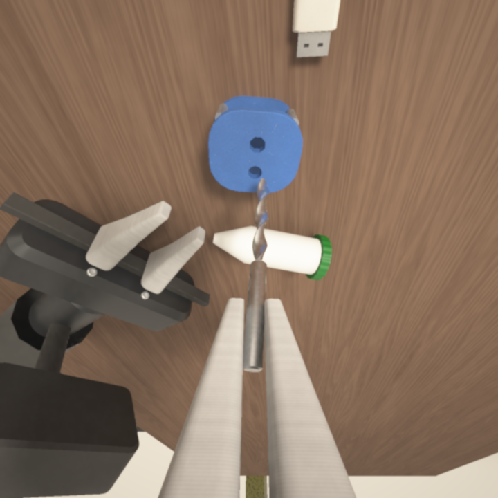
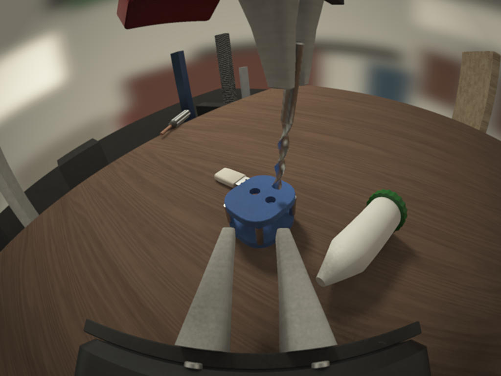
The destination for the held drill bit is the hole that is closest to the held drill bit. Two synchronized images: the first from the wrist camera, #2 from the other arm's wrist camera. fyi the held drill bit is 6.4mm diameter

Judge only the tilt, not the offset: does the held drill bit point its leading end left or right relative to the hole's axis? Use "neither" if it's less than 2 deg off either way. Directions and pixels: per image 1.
right

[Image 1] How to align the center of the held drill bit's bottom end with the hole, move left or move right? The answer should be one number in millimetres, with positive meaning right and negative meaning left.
-4.2

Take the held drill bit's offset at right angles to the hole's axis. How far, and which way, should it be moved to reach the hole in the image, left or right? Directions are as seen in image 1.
4.2 mm left

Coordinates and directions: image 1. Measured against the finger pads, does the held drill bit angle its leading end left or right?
right

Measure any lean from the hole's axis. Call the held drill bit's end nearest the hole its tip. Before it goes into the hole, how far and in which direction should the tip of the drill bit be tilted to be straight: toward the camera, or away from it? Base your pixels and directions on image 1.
12° away from the camera

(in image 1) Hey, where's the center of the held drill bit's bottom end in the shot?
[263, 183]

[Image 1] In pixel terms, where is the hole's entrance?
[255, 172]

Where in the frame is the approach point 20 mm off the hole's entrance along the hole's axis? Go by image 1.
[255, 192]

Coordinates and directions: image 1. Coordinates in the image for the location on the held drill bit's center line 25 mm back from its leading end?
[261, 220]

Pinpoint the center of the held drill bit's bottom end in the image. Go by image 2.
[276, 187]

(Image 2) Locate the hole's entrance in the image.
[270, 199]

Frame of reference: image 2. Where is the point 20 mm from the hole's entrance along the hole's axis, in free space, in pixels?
[269, 174]

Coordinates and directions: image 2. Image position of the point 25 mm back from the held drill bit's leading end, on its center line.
[281, 157]

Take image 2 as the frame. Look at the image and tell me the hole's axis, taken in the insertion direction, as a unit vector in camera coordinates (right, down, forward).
[0.09, 0.79, 0.61]

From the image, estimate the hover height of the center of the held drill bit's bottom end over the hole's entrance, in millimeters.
8.0

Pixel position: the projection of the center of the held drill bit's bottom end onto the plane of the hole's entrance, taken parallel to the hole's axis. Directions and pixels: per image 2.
[276, 197]

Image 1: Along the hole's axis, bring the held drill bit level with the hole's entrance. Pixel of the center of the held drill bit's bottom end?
[263, 175]

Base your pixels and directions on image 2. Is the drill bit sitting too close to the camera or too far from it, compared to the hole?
Too far

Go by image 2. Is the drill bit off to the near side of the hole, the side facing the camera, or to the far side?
far

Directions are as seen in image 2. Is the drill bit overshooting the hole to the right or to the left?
right

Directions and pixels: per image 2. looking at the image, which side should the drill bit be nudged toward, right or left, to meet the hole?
left
